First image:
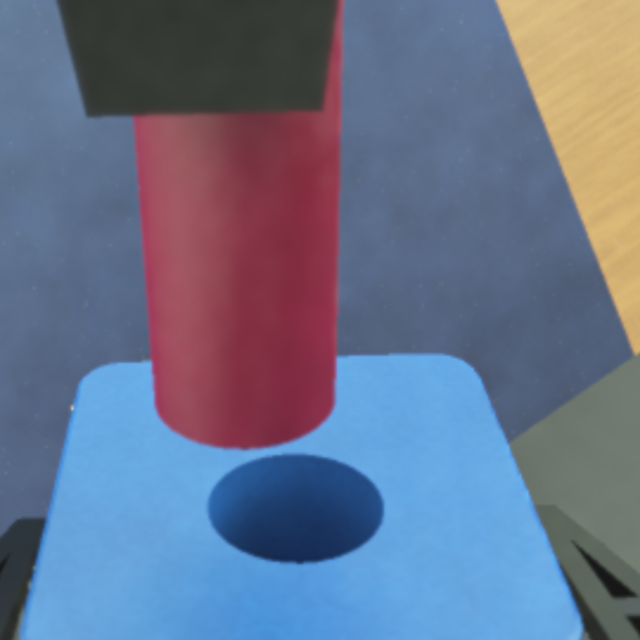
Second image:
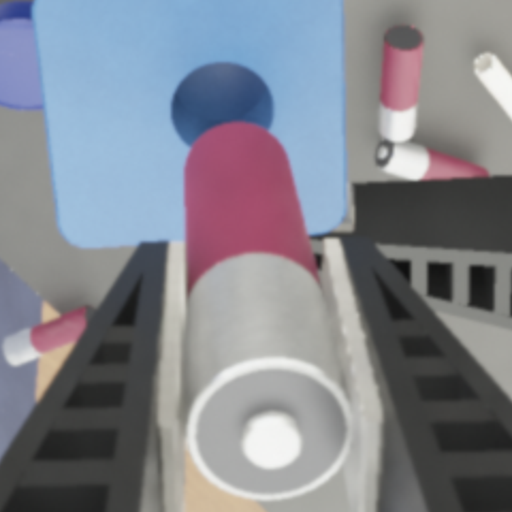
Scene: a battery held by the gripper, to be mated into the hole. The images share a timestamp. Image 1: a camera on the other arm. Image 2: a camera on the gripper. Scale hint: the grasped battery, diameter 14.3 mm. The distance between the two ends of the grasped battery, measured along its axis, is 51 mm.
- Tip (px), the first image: (244, 400)
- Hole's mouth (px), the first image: (295, 504)
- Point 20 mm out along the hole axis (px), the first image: (294, 293)
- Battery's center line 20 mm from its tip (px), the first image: (238, 160)
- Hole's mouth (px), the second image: (222, 110)
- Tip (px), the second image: (237, 170)
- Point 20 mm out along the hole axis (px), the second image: (226, 172)
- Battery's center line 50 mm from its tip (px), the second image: (271, 434)
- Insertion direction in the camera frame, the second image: [-0.02, -0.31, 0.95]
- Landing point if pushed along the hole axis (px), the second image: (233, 135)
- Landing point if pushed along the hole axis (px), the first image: (248, 516)
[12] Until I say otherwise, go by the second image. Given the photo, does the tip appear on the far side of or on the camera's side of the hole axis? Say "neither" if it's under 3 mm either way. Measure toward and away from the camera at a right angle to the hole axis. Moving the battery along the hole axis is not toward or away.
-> Far side
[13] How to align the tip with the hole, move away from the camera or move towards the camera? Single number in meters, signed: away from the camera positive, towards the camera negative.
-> -0.004
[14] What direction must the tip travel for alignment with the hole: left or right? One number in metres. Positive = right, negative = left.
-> -0.001
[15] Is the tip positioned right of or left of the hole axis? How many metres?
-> Right, 0.001 m
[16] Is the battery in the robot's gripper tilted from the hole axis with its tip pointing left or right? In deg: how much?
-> Left, 1°
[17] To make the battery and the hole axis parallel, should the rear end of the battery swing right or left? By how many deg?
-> Left, 1°
